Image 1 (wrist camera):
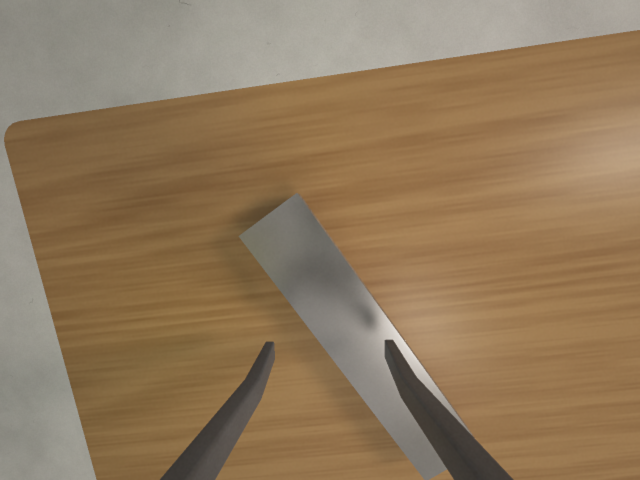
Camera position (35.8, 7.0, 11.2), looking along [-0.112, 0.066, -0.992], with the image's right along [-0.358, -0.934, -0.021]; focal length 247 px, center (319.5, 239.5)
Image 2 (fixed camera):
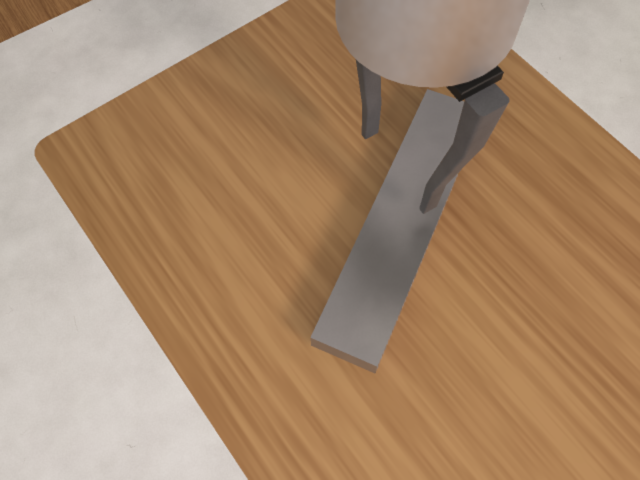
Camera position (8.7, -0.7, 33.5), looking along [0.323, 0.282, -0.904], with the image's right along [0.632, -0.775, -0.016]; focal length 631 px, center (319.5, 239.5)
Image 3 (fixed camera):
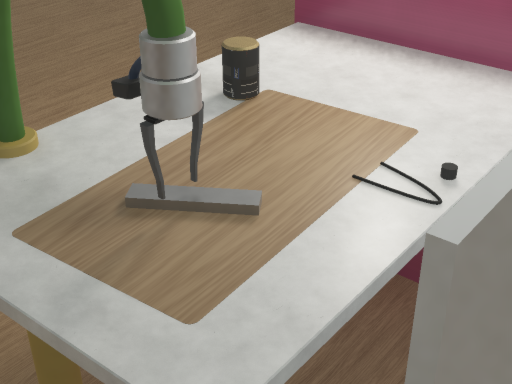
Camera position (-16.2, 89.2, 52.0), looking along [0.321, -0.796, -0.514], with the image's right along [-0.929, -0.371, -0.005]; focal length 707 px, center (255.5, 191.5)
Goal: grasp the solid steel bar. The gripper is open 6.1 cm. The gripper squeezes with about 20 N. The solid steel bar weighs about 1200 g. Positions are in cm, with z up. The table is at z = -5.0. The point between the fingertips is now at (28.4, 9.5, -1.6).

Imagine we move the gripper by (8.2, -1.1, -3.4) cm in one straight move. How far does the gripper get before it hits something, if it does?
About 4.3 cm

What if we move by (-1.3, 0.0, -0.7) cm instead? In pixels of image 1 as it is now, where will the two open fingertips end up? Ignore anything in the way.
(284, 363) and (388, 361)

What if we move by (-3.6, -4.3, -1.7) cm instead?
(364, 363) and (462, 361)
